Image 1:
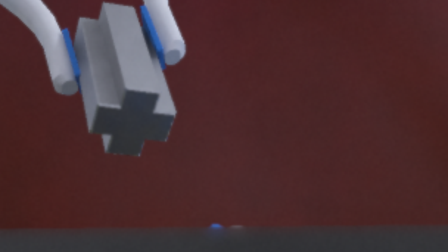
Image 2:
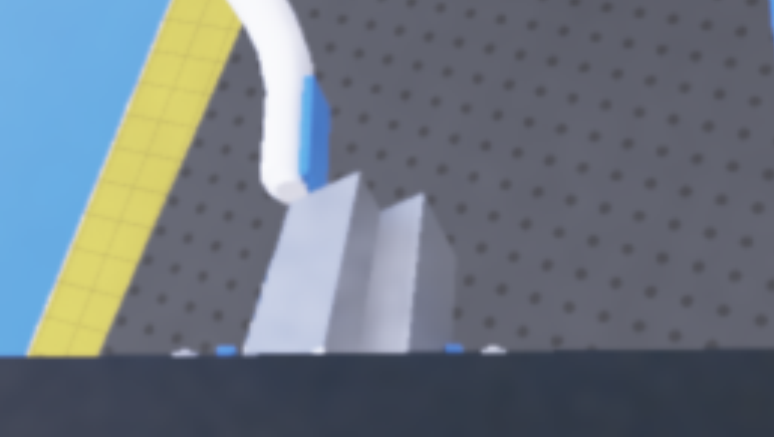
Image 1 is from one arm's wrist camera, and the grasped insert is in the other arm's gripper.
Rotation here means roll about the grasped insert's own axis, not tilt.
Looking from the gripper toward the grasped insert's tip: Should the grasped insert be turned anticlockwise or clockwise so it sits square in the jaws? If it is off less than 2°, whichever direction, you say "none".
clockwise
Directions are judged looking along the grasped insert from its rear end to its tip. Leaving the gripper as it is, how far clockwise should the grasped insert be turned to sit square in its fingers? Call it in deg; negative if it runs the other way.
26
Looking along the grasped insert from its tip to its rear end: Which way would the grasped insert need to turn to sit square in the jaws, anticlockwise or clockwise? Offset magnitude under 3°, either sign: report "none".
anticlockwise
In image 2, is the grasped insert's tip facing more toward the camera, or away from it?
away
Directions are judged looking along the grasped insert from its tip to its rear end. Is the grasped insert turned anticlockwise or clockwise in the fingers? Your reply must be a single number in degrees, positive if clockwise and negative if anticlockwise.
26
